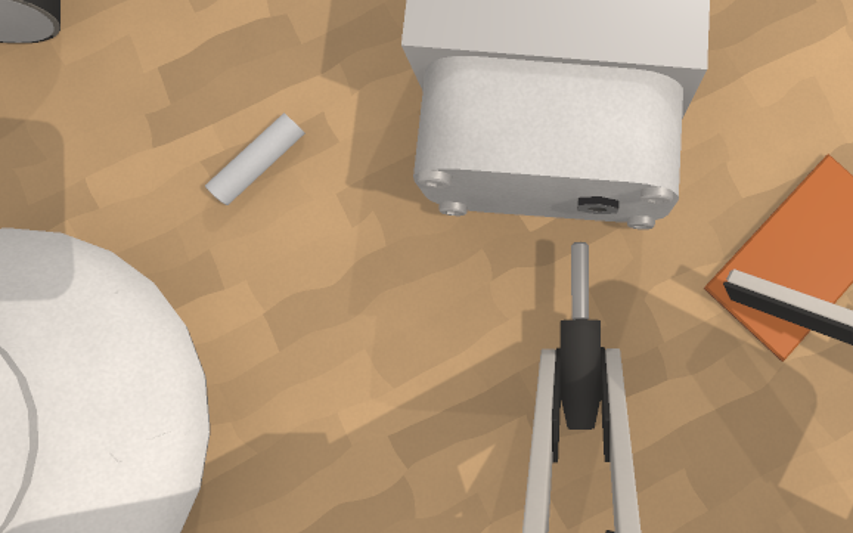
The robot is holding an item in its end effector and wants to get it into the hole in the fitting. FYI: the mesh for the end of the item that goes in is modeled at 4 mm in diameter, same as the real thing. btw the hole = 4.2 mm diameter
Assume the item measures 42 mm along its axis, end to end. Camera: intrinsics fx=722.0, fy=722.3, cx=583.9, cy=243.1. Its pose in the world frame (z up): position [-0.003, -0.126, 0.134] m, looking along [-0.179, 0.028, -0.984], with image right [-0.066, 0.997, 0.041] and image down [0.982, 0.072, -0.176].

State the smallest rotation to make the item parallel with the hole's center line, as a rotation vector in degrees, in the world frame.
[0, 1, -4]
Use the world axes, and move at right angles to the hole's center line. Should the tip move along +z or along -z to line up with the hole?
+z
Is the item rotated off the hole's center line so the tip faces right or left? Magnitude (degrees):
Left, 4 degrees
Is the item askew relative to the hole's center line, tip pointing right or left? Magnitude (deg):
Left, 4 degrees
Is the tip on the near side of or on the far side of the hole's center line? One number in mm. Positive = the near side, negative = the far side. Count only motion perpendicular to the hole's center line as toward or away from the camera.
-9
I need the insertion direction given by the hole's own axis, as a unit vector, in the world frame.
[-1.00, 0.00, 0.00]
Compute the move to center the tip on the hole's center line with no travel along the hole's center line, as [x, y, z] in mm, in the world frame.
[0.0, 3.2, 9.2]
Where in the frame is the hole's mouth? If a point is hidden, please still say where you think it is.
(597, 209)
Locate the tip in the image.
(579, 242)
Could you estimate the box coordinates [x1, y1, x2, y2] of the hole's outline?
[588, 207, 607, 211]
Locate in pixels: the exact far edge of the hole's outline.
(597, 211)
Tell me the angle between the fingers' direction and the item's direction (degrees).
60 degrees
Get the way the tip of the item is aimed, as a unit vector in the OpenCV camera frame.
[-0.01, -0.98, 0.19]
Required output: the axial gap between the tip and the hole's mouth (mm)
6 mm
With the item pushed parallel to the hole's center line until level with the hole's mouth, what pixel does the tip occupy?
(581, 217)
